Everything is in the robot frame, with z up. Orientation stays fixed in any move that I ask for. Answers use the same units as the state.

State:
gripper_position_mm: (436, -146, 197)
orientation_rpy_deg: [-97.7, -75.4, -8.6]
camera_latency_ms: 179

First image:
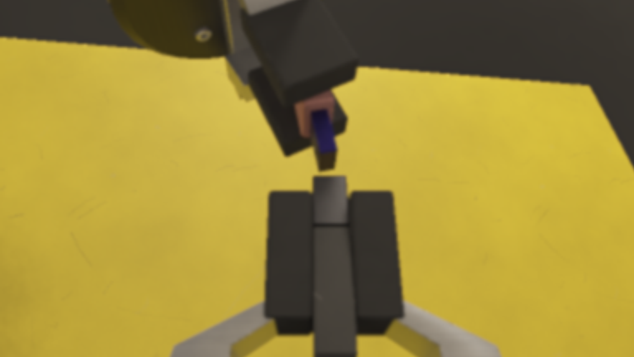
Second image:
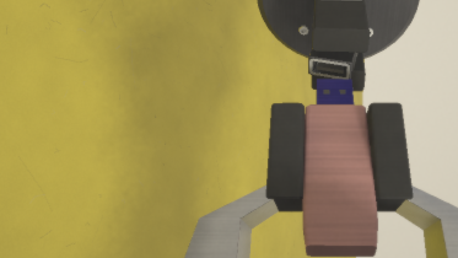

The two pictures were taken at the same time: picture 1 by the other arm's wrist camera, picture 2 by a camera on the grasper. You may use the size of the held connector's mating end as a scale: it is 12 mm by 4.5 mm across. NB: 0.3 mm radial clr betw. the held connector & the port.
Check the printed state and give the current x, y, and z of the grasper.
(436, -146, 197)
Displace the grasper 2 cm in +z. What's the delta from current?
(0, 0, 20)
